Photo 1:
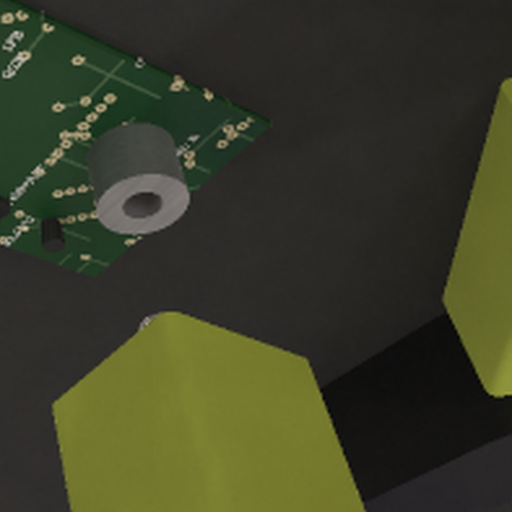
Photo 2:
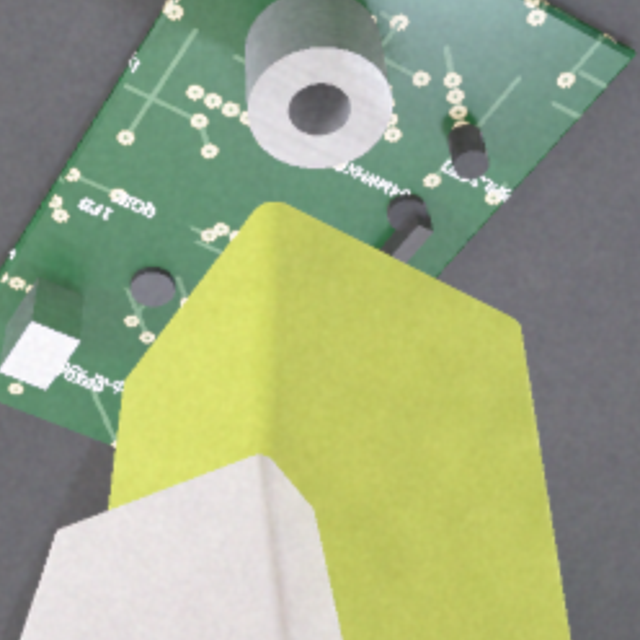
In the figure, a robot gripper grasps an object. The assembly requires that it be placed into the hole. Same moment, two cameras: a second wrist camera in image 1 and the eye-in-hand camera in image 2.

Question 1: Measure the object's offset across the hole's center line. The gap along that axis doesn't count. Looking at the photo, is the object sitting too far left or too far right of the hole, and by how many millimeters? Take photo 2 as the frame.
Too far left, 2.0 mm
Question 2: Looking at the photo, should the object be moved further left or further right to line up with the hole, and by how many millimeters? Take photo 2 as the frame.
Further right, 2.0 mm
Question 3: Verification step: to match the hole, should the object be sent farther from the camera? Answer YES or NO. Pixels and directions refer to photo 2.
NO
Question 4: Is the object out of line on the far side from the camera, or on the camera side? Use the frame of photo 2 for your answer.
On the far side from the camera, 1.9 mm.
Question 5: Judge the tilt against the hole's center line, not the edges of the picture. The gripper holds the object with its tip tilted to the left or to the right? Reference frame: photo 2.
The tip is tilted to the right.
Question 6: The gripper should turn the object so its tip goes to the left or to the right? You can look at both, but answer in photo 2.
So the tip goes to the left.
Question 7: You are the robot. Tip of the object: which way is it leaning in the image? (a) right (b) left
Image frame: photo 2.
a
